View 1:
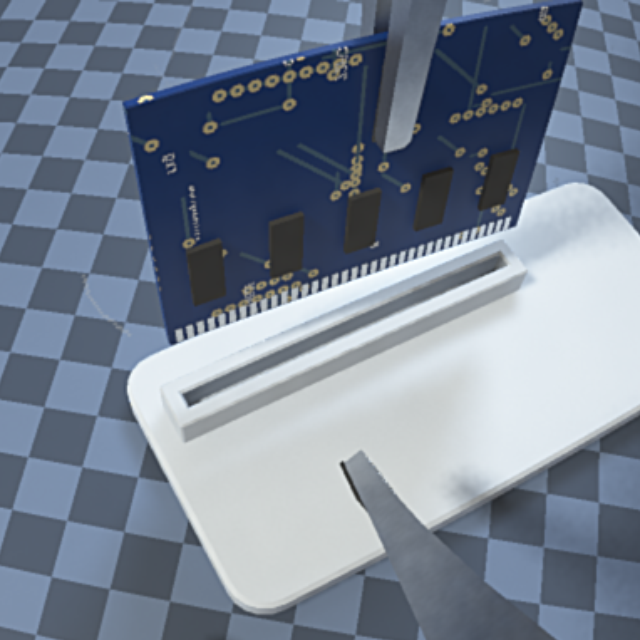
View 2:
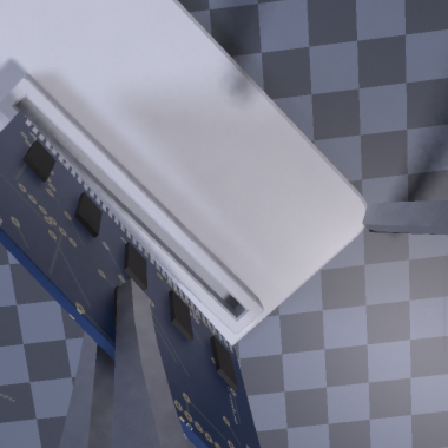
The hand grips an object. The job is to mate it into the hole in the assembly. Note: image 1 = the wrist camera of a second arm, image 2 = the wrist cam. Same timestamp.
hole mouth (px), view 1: x=357, y=322
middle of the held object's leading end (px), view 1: x=353, y=277
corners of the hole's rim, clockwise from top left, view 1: x=181, y=392, x=499, y=253, x=508, y=264, x=189, y=406
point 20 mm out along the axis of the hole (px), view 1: x=369, y=260
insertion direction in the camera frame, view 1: [0.02, 0.42, 0.91]
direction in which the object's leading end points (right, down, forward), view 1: [0.05, 0.45, 0.89]
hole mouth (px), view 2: x=135, y=212
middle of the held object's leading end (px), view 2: x=130, y=237
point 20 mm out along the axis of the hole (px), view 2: x=137, y=238
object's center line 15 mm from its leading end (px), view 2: x=129, y=264
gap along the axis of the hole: 12 mm
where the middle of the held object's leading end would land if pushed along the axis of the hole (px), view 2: x=129, y=222
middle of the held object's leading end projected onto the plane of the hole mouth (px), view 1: x=347, y=313
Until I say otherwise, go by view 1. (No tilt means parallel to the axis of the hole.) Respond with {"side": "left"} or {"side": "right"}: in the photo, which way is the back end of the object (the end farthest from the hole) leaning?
{"side": "left"}
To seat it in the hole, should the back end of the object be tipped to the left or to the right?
right
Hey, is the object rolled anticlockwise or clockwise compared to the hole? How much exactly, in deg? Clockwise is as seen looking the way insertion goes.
5° clockwise
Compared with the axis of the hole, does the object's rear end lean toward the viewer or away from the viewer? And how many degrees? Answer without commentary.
2° away
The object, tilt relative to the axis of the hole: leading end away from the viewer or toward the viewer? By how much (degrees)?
2° toward
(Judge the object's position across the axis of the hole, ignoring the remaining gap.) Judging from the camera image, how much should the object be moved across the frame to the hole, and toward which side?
2 mm toward the right
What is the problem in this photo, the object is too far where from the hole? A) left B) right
A
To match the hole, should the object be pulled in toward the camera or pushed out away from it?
Pulled in
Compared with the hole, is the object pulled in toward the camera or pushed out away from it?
Pushed out
